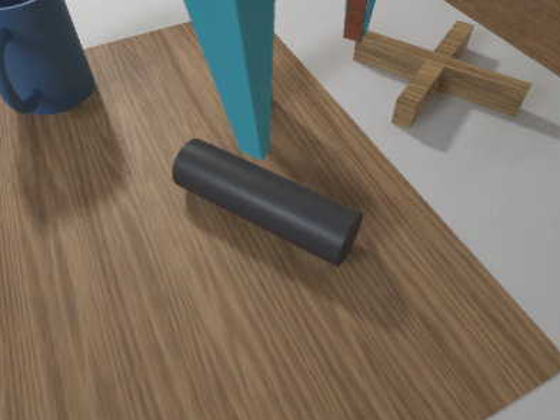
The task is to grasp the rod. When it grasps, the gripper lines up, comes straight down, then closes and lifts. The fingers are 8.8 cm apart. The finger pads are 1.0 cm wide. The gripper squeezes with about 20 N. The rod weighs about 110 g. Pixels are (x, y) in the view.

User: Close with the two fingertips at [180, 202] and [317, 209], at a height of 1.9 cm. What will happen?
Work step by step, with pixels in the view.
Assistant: Way in: a finger hits the rod at [319, 199].
Answer: A finger hits the rod on the way in.
